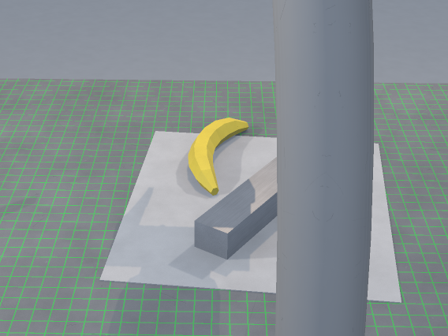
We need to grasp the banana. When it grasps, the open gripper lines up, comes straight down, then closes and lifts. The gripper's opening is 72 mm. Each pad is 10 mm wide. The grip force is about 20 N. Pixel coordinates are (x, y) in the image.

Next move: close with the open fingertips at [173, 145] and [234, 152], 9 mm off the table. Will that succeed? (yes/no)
yes
